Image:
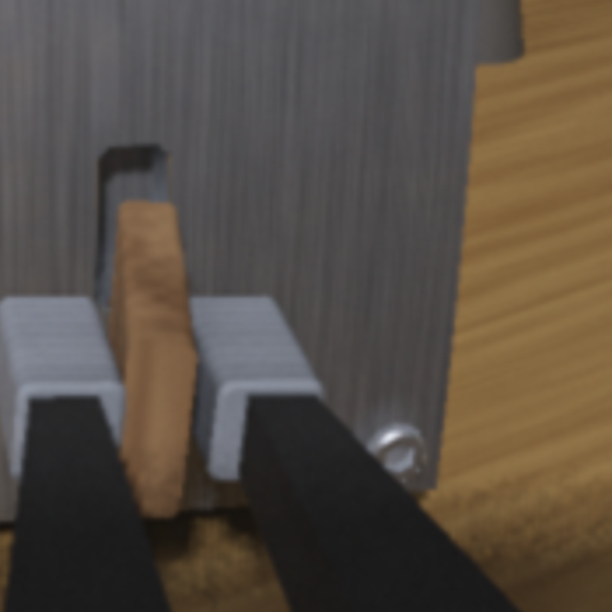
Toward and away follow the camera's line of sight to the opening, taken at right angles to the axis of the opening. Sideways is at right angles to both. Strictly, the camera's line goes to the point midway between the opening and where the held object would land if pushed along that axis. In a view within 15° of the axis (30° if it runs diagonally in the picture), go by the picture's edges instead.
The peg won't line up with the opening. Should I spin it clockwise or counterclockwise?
Spin it 3° counterclockwise.
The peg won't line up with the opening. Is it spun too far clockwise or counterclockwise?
It's spun 3° too far clockwise.
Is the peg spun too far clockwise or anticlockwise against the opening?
clockwise
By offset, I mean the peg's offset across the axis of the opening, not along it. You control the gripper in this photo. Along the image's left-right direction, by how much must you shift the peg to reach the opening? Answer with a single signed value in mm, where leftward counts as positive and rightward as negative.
-1.1 mm
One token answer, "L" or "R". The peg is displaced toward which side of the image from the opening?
L
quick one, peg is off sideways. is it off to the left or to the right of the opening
to the left
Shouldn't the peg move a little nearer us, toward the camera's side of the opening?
Yes
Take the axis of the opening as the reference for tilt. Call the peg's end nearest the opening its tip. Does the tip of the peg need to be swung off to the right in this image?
No.
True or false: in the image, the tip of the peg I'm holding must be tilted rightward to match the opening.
False
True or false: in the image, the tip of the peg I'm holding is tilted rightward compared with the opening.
True
